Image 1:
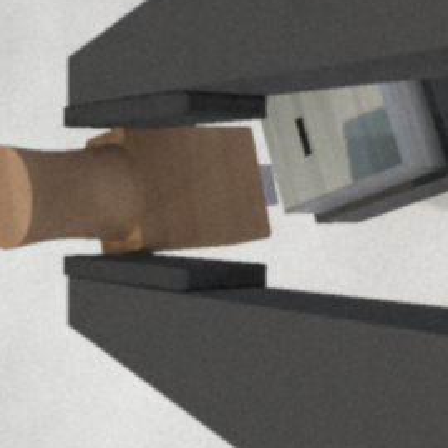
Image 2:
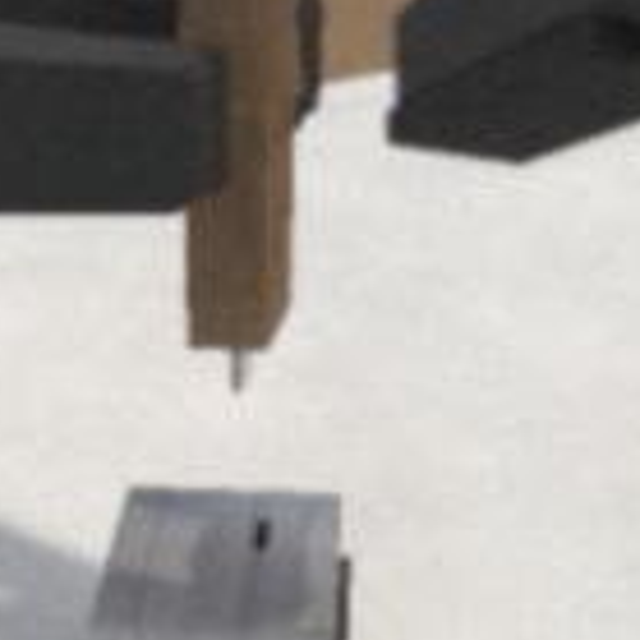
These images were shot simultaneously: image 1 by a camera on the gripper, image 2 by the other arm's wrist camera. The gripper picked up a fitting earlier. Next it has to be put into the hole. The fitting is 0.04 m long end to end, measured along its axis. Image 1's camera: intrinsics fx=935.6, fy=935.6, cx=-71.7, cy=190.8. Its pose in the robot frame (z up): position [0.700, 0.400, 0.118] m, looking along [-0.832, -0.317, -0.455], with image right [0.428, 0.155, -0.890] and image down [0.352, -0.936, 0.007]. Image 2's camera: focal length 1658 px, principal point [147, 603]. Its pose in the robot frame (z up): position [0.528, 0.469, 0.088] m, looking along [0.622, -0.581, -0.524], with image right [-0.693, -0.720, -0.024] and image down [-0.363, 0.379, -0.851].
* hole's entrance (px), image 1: [303, 136]
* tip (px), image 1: [272, 185]
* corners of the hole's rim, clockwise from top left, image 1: [294, 119], [301, 116], [312, 153], [305, 157]
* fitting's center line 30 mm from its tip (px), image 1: [78, 194]
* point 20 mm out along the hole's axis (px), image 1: [189, 133]
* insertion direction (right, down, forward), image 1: [0.89, -0.01, 0.46]
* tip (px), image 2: [241, 383]
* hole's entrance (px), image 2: [261, 534]
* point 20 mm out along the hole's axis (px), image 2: [264, 320]
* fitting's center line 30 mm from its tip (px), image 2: [239, 30]
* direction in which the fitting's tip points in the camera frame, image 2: [0.03, 0.87, 0.49]
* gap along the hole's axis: 11 mm
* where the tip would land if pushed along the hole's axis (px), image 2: [240, 492]
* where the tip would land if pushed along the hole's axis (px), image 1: [333, 184]
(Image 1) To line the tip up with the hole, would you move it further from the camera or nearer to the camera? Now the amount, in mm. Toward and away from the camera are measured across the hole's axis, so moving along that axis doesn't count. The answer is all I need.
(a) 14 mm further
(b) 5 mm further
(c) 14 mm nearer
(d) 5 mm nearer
b
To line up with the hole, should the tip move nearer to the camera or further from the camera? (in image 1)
further
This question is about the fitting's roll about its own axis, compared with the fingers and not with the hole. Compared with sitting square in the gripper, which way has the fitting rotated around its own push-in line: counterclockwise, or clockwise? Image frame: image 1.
It has rotated counterclockwise, by 12 degrees.
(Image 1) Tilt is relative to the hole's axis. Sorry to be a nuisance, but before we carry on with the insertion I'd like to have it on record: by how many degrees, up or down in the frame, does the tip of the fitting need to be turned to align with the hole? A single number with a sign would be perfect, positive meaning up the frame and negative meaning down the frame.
-2°
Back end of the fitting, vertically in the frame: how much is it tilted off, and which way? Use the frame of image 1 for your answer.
2°, down
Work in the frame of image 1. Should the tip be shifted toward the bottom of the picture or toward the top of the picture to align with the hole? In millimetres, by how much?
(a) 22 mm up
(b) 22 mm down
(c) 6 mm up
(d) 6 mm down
c
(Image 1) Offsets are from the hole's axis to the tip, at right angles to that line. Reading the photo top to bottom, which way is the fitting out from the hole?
Toward the bottom
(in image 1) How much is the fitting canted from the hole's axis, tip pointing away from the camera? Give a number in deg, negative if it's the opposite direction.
1
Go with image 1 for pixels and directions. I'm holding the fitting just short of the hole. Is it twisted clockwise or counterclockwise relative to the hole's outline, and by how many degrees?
Clockwise, 7 degrees.
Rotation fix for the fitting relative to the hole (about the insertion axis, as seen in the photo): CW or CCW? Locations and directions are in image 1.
CCW
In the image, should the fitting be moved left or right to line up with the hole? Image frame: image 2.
Right
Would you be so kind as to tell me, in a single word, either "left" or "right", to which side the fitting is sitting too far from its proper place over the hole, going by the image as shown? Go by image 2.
left
